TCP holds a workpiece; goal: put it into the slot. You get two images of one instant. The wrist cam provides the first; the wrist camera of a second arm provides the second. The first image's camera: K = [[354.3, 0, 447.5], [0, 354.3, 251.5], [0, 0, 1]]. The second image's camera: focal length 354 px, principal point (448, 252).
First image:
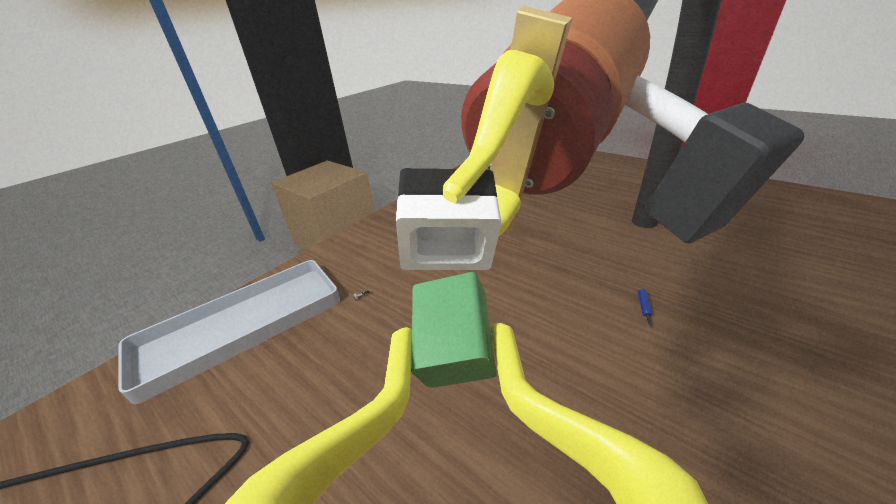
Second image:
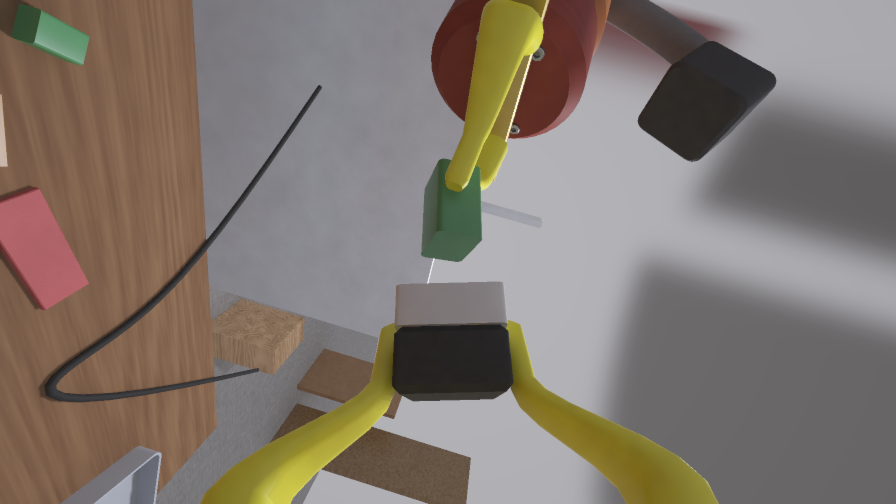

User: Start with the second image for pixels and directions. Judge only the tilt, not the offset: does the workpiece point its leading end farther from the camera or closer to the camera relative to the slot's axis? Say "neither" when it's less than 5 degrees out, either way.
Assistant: neither
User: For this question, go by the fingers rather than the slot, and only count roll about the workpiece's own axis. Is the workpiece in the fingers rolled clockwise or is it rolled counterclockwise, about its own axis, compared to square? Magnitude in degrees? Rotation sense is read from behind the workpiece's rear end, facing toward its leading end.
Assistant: 16 degrees counterclockwise
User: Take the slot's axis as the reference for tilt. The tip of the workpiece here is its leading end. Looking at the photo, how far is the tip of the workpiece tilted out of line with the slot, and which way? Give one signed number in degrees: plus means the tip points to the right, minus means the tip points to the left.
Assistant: -2°
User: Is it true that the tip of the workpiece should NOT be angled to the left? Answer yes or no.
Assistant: yes
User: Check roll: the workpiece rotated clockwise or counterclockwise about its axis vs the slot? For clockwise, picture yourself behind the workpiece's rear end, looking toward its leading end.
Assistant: Counterclockwise
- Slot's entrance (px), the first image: (447, 246)
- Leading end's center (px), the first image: (449, 291)
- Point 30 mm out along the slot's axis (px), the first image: (450, 334)
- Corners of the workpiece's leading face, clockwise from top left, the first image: (410, 285), (475, 270), (486, 296), (427, 308)
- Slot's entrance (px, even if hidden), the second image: (450, 302)
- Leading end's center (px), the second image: (450, 247)
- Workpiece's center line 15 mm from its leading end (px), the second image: (450, 204)
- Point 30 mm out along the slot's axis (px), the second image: (448, 210)
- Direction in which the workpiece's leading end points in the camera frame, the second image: [-0.01, 0.91, -0.42]
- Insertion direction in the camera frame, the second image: [0.02, 0.90, -0.43]
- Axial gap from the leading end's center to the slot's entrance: 16.8 mm
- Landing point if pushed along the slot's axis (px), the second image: (451, 302)
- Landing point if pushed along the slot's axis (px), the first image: (448, 245)
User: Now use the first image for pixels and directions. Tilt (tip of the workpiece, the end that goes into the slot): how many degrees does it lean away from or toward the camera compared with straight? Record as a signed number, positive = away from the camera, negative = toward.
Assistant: 2°
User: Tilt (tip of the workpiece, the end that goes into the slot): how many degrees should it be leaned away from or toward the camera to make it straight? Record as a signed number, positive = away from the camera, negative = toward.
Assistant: -2°
